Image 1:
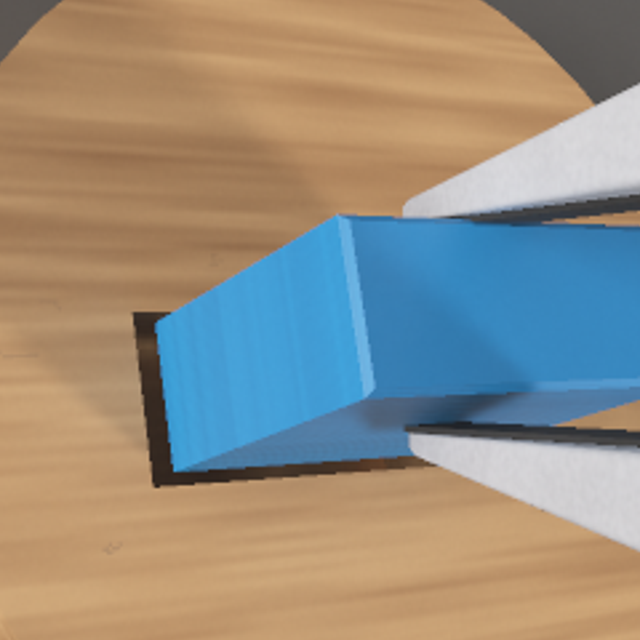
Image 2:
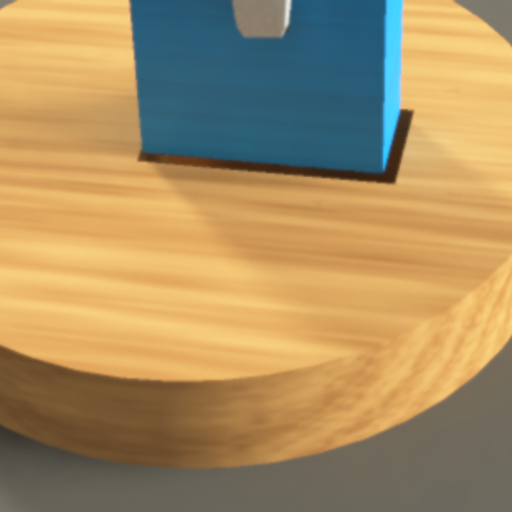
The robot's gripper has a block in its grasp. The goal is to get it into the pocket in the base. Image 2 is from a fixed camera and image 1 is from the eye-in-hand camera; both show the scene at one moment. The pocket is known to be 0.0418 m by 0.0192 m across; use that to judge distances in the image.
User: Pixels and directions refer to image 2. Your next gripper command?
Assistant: It's lined up and straight, so push it straight in.

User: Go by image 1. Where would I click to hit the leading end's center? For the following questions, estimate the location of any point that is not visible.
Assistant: (315, 392)

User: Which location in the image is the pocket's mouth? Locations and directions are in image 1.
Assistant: (309, 392)

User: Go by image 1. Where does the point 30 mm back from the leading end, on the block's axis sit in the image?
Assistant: (472, 327)

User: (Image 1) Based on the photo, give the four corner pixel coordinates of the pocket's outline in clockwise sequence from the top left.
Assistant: (132, 312), (442, 310), (467, 463), (153, 487)

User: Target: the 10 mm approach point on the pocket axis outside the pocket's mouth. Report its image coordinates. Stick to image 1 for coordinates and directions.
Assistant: (355, 373)

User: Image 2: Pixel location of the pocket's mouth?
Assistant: (275, 135)

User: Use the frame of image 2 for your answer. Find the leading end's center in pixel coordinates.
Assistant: (271, 134)

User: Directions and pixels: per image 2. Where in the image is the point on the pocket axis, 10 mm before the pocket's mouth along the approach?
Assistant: (274, 85)

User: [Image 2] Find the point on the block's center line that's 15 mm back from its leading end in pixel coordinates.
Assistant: (268, 58)

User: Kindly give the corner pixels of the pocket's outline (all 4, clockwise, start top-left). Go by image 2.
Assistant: (163, 89), (414, 109), (395, 184), (136, 161)

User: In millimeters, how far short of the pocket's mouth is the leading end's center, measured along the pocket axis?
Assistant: 0 mm

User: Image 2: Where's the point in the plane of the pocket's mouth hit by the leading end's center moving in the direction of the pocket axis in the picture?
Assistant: (271, 135)

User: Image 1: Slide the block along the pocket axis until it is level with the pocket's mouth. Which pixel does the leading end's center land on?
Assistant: (314, 392)
